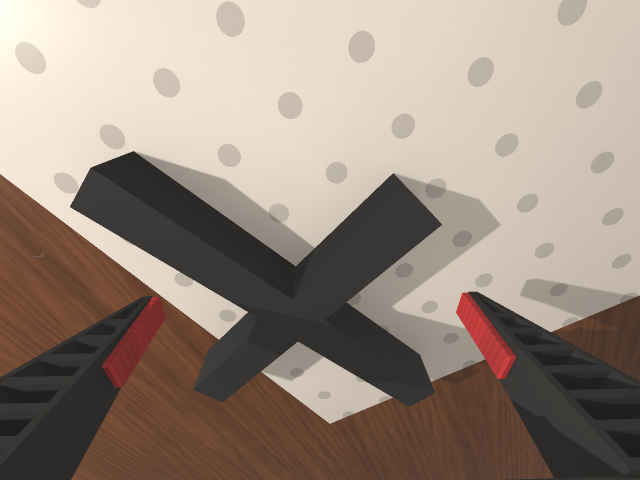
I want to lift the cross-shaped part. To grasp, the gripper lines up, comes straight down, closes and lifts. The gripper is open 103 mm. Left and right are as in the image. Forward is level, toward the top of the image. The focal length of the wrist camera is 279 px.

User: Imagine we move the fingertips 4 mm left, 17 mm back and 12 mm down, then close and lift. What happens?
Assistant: It's held firmly, and lifts cleanly.

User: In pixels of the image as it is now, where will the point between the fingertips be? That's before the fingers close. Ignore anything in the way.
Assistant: (302, 316)

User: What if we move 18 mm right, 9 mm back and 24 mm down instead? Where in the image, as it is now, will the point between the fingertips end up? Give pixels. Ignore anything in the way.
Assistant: (353, 281)

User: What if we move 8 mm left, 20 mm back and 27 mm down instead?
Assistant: (296, 296)

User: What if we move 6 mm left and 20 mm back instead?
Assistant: (297, 344)

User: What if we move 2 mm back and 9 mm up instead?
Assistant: (313, 327)

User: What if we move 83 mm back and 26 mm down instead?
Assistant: (314, 382)

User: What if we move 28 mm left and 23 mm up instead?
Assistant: (212, 364)

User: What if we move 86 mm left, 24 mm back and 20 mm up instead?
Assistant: (48, 409)

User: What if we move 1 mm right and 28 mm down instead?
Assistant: (313, 260)
